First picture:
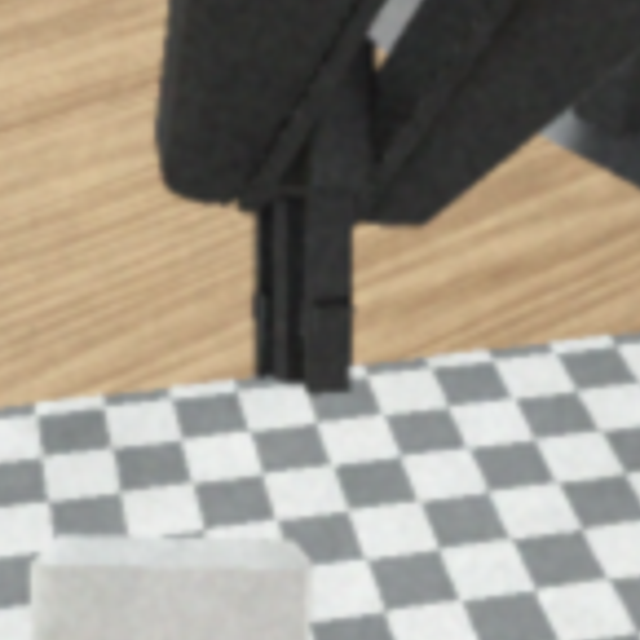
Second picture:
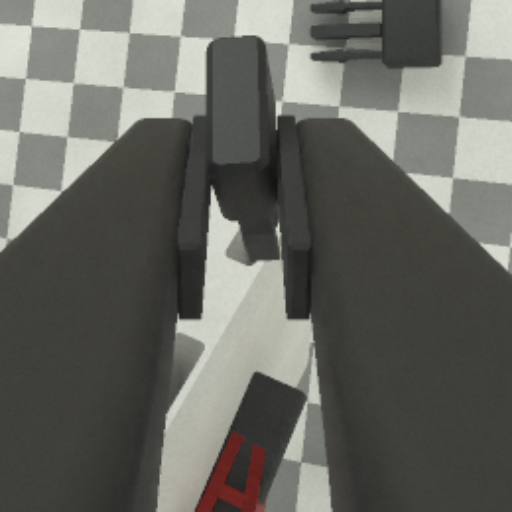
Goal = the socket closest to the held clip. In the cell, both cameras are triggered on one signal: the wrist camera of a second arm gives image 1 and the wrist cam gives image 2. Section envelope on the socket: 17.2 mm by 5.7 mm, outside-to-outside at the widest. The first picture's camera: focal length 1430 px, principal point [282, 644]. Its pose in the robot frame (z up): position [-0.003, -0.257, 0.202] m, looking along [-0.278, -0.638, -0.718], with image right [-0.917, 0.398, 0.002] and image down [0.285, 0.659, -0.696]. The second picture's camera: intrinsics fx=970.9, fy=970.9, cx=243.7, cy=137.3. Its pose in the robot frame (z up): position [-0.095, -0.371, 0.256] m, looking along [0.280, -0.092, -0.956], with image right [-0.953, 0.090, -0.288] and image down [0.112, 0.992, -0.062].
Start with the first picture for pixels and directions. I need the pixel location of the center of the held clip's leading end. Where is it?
[301, 384]
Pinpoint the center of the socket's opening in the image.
[254, 539]
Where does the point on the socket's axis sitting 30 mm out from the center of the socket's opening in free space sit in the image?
[259, 273]
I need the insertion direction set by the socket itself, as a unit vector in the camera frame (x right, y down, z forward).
[-0.02, 1.00, 0.07]
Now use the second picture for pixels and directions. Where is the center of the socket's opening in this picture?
[259, 225]
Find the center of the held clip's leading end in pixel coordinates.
[263, 216]
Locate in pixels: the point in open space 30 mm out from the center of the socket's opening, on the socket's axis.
[262, 104]
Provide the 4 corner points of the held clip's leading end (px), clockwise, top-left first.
[247, 175], [277, 173], [280, 259], [249, 261]
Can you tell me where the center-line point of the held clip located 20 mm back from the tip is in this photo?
[248, 153]
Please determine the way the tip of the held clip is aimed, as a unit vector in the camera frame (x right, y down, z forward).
[0.12, 0.50, 0.86]
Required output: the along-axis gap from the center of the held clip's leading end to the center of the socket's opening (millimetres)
16.6 mm
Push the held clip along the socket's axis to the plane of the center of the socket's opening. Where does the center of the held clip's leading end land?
[262, 278]
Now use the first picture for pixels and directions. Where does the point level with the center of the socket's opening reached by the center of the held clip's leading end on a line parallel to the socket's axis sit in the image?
[297, 540]
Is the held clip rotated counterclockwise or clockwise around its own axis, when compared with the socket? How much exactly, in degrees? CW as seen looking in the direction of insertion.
counterclockwise, 26°
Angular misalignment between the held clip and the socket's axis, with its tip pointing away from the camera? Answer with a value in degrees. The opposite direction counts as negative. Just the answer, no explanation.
14
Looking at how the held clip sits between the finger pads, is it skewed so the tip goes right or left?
right
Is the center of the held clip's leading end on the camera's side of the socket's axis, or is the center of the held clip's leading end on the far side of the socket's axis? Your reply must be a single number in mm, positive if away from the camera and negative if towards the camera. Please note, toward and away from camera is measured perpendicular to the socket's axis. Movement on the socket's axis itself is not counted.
-9.9
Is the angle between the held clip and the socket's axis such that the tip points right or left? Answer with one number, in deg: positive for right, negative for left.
1
